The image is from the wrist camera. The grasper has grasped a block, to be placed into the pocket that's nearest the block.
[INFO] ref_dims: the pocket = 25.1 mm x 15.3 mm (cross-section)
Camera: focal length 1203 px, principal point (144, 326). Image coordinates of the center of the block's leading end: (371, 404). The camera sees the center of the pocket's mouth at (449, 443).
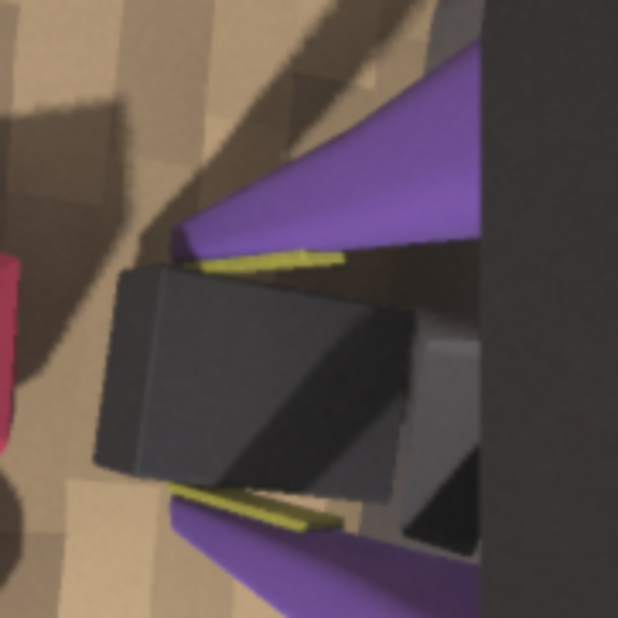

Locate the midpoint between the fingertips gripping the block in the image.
(184, 377)
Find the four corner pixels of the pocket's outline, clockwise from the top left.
(426, 338), (506, 343), (475, 560), (398, 535)
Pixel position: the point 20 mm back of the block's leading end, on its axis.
(229, 383)
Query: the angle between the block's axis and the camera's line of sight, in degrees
56
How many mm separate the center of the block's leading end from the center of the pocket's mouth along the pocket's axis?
7.2 mm
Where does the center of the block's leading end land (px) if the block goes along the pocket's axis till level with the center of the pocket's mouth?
(419, 411)
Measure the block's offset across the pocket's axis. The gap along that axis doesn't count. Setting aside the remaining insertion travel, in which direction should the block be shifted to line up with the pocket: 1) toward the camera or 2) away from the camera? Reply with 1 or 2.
1
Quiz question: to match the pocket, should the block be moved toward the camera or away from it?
Toward it
